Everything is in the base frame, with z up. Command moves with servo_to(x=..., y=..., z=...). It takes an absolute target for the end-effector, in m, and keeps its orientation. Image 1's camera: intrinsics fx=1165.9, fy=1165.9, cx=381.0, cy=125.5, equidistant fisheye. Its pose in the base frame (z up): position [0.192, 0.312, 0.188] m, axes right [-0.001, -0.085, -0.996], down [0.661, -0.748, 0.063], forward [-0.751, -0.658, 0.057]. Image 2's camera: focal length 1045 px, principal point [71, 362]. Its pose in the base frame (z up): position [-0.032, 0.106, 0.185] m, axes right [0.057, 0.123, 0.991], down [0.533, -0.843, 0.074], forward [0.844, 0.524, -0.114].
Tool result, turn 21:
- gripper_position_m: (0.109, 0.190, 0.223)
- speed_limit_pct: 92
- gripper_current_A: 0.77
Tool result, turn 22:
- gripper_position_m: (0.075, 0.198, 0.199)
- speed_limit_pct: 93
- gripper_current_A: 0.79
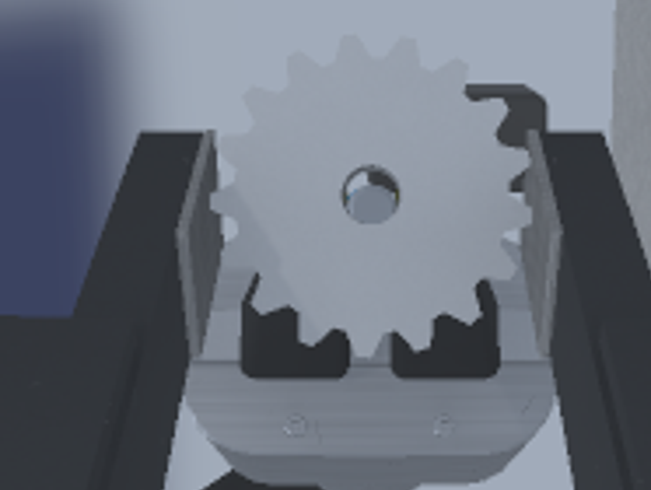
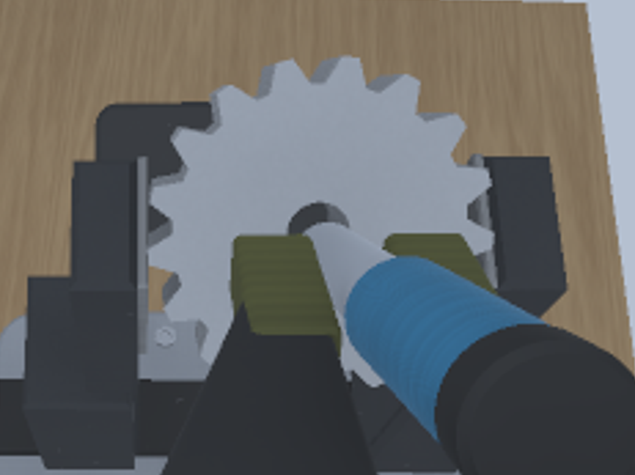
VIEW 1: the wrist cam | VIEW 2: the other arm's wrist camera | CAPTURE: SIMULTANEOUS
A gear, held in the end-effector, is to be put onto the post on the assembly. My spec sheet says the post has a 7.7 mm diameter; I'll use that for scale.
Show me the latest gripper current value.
0.79 A
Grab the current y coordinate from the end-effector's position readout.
0.198
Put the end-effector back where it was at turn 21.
servo_to(x=0.109, y=0.190, z=0.223)
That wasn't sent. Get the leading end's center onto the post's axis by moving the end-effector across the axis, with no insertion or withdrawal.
servo_to(x=0.076, y=0.197, z=0.199)
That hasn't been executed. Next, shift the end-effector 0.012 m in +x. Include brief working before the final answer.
Now at (0.075, 0.198, 0.199)
Move by (0.012, 0.000, 0.000)
x: 0.075 + 0.012 = 0.087
y: 0.198 + 0.000 = 0.198
z: 0.199 + 0.000 = 0.199
So: servo_to(x=0.087, y=0.198, z=0.199)
